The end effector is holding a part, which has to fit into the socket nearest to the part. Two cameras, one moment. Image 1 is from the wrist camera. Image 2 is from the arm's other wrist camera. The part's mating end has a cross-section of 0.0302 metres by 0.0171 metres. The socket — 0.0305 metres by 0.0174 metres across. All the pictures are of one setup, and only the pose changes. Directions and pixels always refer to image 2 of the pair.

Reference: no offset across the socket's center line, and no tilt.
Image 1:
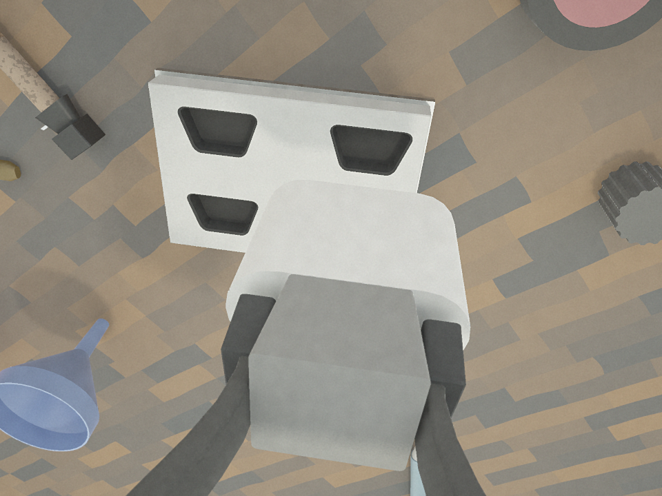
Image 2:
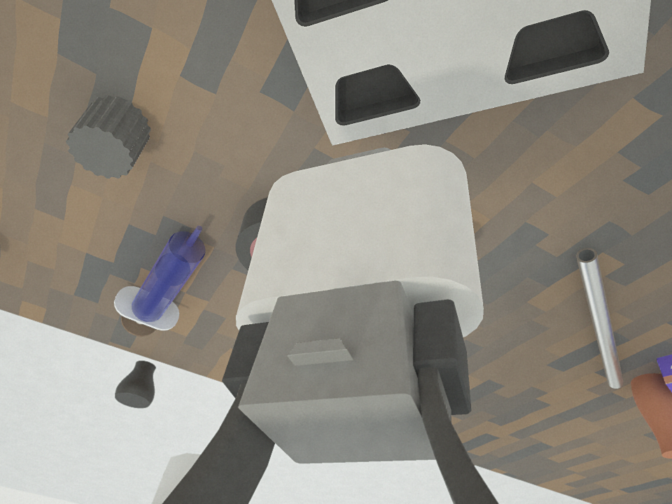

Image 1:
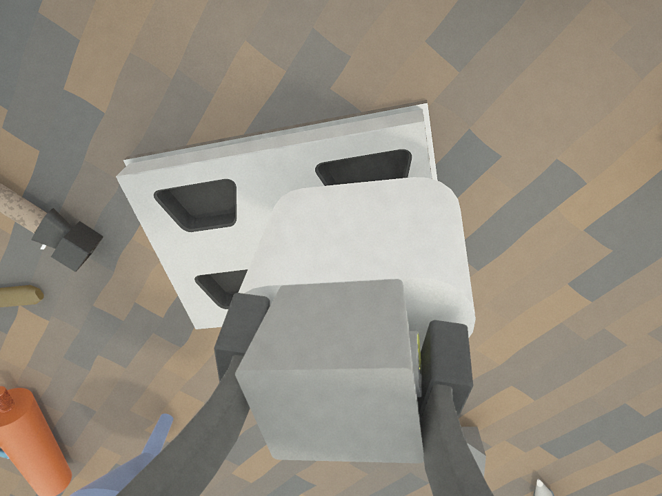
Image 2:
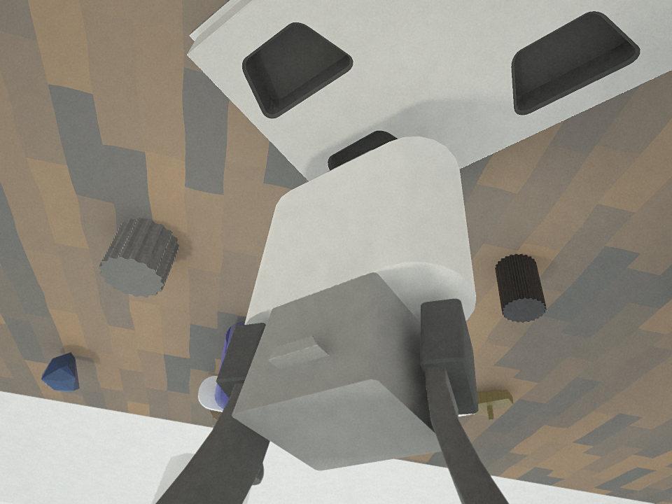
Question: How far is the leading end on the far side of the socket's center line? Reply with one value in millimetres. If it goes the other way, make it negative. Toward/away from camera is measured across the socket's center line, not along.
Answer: -2.2

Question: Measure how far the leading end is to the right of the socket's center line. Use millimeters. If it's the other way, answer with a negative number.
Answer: -1.5
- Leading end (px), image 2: (363, 180)
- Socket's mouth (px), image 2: (369, 164)
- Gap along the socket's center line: 10.5 mm
